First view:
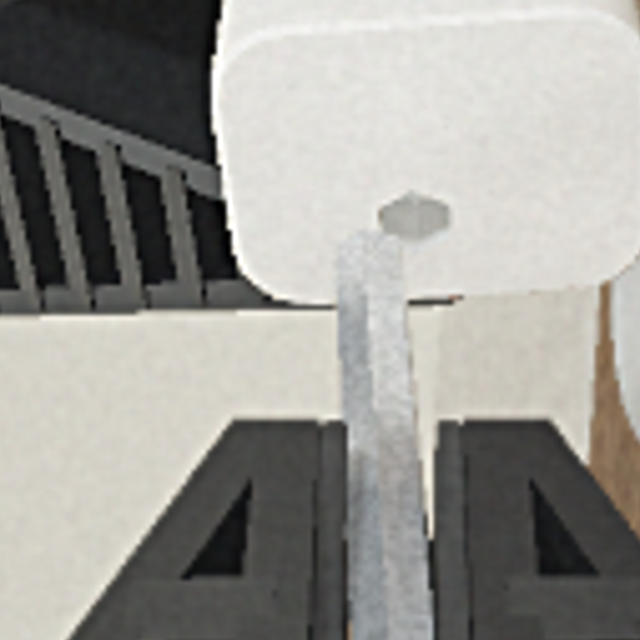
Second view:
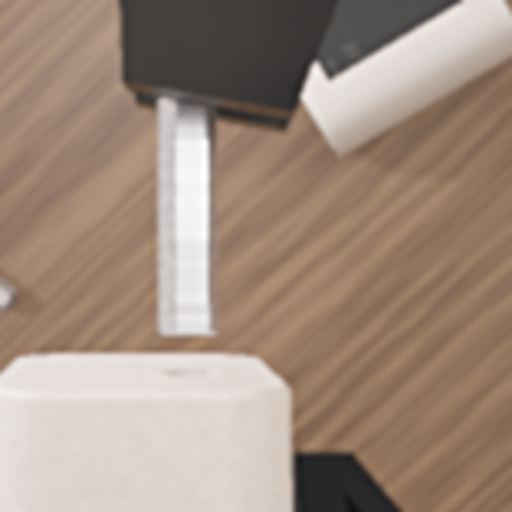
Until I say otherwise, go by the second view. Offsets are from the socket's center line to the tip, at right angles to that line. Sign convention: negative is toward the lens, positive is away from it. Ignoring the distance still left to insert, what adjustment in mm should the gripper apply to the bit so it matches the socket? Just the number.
3
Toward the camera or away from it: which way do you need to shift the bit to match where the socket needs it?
Away
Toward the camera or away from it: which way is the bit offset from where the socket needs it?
Toward
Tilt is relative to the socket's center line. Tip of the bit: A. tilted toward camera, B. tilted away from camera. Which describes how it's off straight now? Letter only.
A
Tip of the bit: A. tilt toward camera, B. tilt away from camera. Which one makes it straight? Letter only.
B
